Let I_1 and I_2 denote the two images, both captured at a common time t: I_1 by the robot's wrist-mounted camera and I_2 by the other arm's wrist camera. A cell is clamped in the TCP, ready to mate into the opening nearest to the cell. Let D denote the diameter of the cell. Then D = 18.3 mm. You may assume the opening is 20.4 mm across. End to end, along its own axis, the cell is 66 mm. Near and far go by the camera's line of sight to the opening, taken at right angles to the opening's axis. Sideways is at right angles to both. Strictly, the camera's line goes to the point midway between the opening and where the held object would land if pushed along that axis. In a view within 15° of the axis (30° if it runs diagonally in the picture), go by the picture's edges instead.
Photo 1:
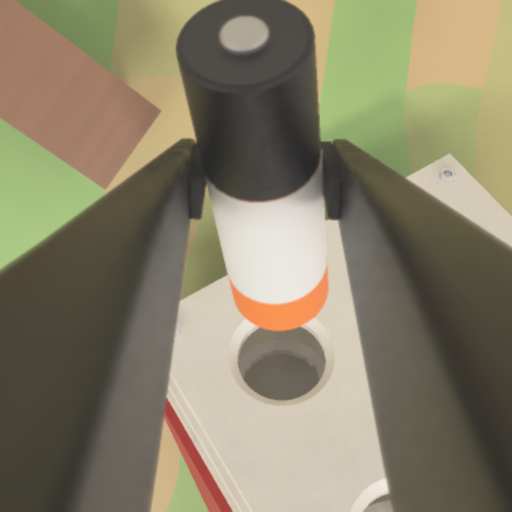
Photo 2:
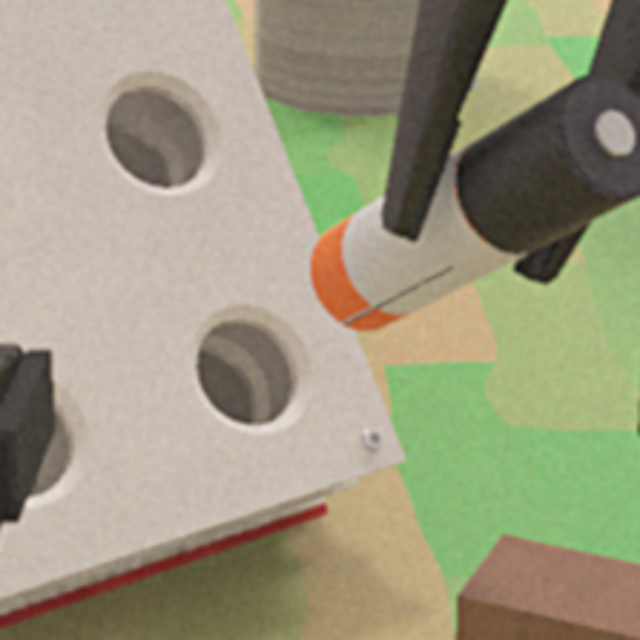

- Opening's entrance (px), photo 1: (281, 354)
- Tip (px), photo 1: (280, 287)
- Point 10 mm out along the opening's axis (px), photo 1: (281, 334)
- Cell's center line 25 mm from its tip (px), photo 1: (269, 213)
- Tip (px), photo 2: (356, 278)
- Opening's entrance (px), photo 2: (252, 368)
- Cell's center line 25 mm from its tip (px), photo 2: (443, 230)
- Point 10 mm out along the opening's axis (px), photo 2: (276, 352)
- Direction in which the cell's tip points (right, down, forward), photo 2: [-0.51, 0.24, 0.83]
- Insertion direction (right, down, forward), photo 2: [-0.45, 0.27, 0.85]
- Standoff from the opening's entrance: 38.2 mm
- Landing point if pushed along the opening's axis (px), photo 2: (256, 349)
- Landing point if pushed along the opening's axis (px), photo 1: (281, 370)
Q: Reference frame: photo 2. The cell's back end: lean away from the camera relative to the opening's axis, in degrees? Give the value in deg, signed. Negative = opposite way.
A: 2
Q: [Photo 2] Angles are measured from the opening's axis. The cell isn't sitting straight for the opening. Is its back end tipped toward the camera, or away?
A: Away
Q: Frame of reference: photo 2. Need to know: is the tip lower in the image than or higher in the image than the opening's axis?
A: Higher
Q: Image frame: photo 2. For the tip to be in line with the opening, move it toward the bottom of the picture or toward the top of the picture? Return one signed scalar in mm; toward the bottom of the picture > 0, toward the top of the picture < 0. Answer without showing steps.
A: 2.5
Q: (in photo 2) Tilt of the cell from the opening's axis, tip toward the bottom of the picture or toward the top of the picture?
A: Up
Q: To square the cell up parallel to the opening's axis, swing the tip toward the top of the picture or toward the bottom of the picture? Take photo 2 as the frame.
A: Down
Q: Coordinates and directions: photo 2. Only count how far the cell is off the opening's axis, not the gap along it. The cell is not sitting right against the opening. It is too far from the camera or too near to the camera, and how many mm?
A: Too far from the camera, by 3.0 mm.
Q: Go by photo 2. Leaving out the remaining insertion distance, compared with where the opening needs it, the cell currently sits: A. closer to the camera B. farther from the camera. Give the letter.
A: B
